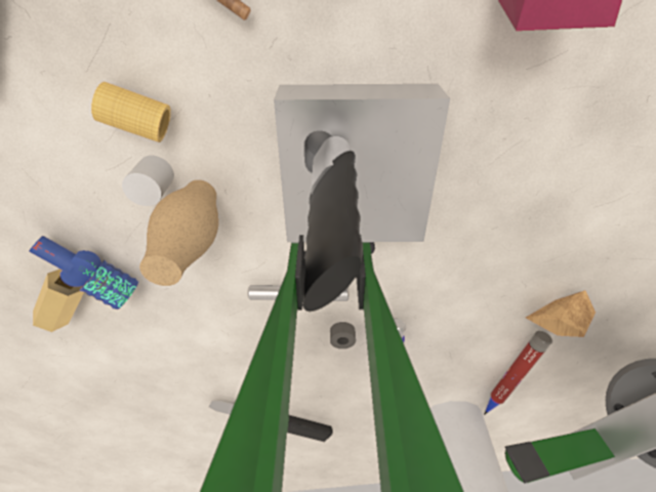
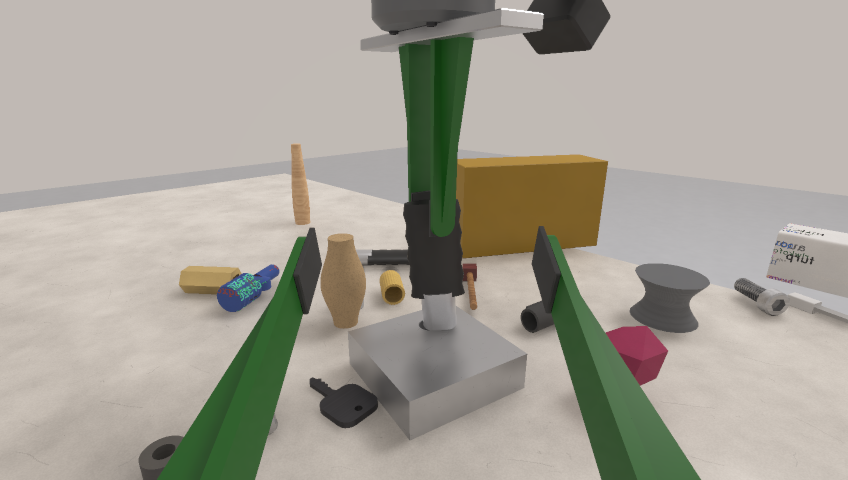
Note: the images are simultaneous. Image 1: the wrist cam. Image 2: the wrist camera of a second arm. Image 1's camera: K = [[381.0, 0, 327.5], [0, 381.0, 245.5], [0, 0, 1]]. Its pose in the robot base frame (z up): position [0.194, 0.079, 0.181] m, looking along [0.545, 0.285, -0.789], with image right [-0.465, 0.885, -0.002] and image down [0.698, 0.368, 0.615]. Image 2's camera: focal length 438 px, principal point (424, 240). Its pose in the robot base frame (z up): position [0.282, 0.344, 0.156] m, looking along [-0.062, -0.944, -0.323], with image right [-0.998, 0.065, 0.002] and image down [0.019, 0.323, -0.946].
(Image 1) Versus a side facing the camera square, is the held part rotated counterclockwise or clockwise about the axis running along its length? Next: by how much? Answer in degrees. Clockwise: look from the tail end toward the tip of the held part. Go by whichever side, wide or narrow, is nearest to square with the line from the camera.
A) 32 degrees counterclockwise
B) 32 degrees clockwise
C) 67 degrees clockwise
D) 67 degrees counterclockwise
B

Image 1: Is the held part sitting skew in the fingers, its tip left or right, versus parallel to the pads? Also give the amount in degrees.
0 degrees

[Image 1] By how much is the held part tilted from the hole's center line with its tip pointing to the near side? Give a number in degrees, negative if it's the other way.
5

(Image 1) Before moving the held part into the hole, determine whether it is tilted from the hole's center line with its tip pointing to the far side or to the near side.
near side

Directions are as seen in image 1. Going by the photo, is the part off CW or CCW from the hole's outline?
It's off 32° CW.

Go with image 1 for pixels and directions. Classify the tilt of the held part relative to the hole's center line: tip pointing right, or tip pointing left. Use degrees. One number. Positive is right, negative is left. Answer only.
0

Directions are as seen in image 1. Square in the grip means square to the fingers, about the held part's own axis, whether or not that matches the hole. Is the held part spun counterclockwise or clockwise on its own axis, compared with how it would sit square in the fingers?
clockwise

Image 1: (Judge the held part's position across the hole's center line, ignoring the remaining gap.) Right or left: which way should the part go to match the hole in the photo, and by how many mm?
Left, 5.0 mm

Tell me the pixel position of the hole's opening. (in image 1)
(319, 154)

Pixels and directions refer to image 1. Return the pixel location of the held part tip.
(331, 154)

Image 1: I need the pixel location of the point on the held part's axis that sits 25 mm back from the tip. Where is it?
(331, 186)

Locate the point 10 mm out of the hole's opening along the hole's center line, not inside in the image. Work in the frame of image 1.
(319, 164)

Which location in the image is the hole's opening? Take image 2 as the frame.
(435, 322)

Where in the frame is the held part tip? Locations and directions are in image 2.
(440, 324)

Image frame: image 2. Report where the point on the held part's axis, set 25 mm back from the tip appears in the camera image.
(437, 287)

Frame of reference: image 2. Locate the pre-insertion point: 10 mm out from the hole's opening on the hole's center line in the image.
(435, 308)

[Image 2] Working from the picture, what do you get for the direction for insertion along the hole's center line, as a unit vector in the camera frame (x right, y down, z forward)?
[0.00, 0.95, 0.32]

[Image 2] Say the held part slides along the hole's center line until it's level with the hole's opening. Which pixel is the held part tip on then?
(440, 326)

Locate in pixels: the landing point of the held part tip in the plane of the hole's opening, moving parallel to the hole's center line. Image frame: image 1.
(331, 153)

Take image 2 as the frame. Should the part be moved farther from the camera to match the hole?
Yes

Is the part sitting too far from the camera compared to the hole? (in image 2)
No
